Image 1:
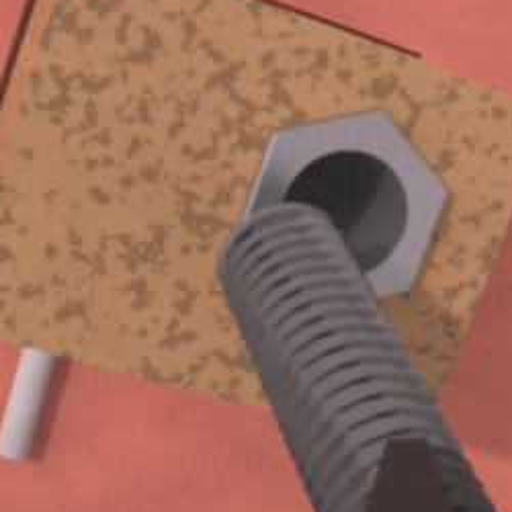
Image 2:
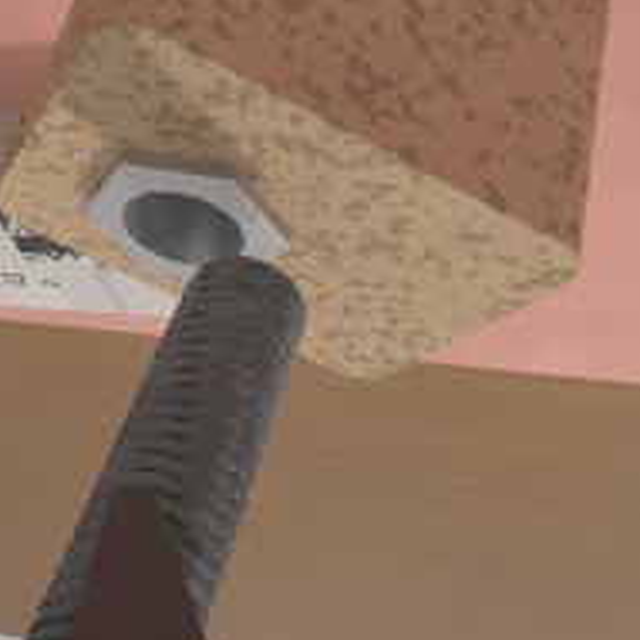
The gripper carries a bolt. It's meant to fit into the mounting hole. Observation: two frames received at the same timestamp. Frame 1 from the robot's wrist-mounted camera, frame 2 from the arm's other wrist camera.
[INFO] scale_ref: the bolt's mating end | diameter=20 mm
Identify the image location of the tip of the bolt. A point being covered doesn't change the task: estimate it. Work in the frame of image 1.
(279, 254)

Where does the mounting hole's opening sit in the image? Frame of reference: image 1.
(345, 215)

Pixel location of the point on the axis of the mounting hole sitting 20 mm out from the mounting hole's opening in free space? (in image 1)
(382, 248)

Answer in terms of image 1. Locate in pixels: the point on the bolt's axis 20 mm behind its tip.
(319, 340)

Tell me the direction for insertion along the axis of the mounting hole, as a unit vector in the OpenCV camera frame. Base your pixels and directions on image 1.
[-0.30, -0.29, 0.91]

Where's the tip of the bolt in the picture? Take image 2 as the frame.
(246, 302)

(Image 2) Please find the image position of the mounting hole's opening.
(182, 230)

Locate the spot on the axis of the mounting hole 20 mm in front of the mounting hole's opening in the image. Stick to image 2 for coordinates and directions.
(151, 333)

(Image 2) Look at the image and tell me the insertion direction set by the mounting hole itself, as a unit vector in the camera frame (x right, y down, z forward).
[0.28, -0.86, 0.44]

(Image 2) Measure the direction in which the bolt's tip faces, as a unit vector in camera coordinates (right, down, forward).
[0.32, -0.63, 0.71]

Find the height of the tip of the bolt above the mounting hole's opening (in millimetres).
12

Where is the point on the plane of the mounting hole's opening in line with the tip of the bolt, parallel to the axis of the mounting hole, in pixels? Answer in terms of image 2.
(262, 243)

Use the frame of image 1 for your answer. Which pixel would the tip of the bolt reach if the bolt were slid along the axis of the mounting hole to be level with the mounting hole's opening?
(263, 234)

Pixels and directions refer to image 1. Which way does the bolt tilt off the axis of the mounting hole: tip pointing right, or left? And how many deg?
4° left

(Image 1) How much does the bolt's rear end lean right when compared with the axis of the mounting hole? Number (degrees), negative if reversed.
4

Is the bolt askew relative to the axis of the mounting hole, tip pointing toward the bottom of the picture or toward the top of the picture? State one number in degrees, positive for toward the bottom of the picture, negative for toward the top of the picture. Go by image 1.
-20

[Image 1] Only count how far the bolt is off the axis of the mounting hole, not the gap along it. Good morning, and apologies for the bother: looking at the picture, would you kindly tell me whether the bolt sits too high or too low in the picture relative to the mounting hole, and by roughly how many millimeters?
Too low, by 2 mm

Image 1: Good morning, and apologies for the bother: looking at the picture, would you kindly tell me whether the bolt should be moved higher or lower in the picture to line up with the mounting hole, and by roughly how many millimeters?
Higher, by 2 mm

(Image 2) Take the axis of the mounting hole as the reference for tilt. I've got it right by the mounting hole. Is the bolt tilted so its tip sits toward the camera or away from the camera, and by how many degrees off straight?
Tip away from the camera, 20°

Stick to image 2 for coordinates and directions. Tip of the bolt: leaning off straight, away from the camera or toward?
Away
